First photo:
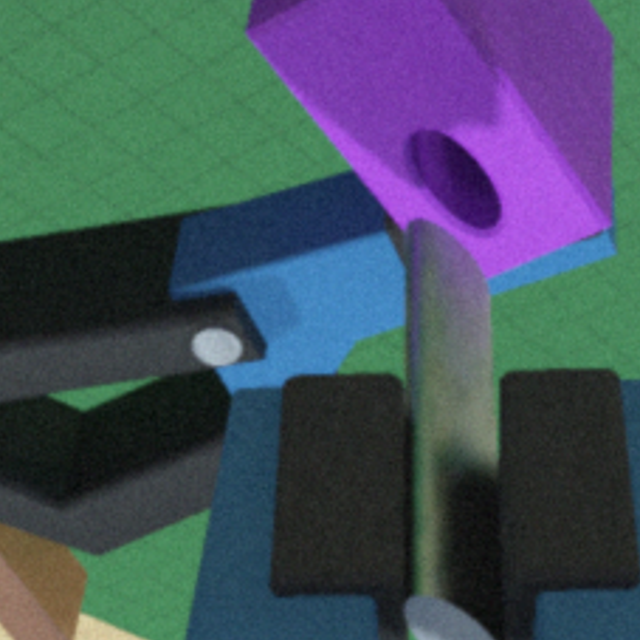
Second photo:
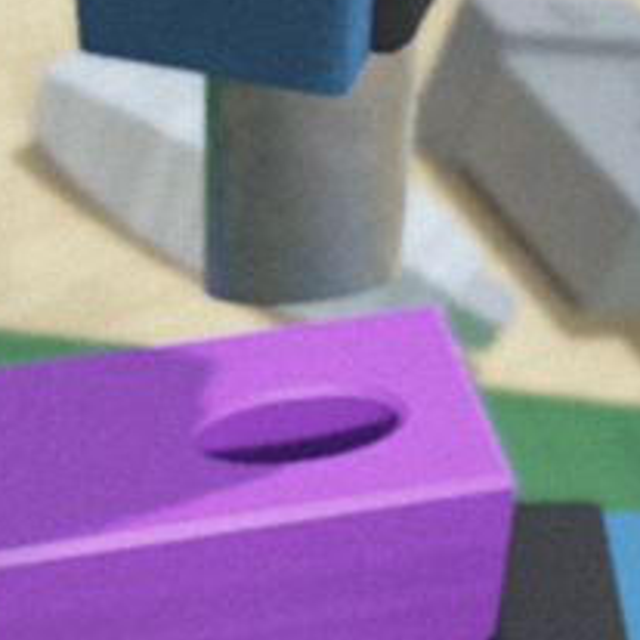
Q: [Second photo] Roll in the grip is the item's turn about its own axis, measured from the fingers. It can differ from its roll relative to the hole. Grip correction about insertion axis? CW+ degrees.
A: +31°

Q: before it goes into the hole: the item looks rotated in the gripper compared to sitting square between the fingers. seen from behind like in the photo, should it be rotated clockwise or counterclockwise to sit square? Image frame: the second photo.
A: clockwise

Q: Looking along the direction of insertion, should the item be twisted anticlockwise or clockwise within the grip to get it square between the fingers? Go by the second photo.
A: clockwise

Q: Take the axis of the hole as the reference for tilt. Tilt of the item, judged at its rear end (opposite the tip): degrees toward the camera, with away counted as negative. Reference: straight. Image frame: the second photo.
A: -5°

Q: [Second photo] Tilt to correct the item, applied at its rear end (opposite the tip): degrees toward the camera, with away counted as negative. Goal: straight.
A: 5°
